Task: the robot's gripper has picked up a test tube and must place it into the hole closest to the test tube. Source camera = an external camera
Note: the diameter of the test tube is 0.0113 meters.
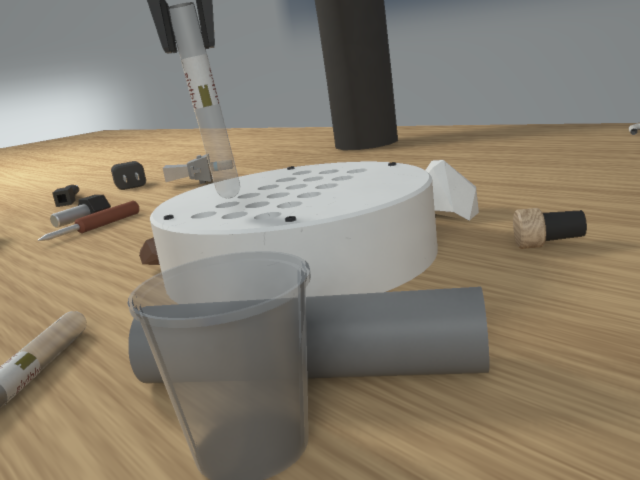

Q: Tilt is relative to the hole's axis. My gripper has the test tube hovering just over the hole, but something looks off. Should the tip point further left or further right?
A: Further left.
